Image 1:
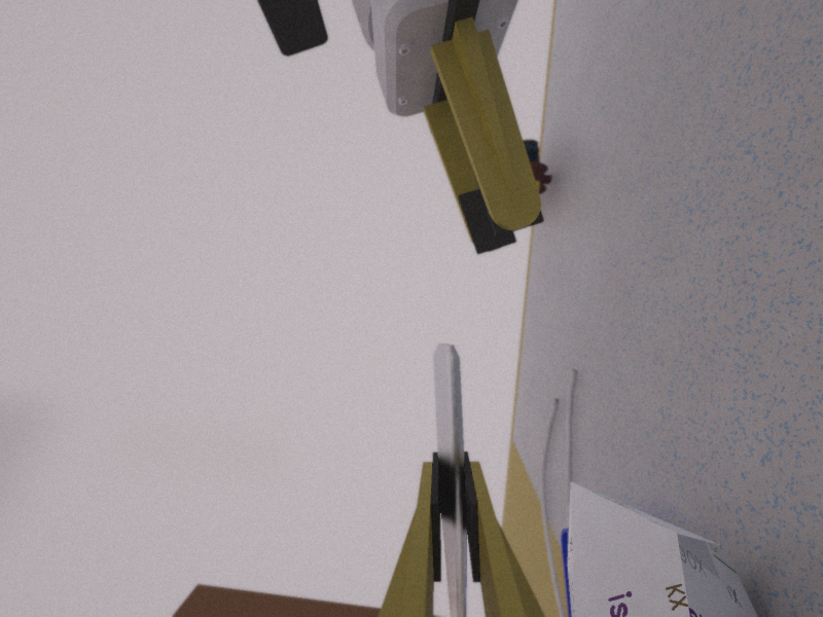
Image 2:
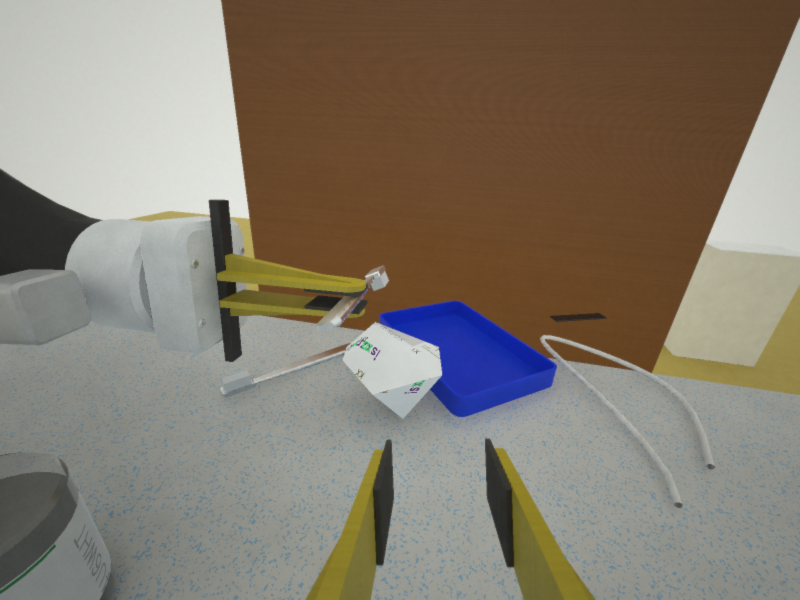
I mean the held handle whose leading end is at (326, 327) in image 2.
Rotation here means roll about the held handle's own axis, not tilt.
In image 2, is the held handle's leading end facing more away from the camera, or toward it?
Toward
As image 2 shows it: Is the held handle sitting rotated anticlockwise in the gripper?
Yes
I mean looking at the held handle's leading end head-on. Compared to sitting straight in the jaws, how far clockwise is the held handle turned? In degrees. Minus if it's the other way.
-25.9
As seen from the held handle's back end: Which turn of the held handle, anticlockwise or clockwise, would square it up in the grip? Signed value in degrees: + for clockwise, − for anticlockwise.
-25.9
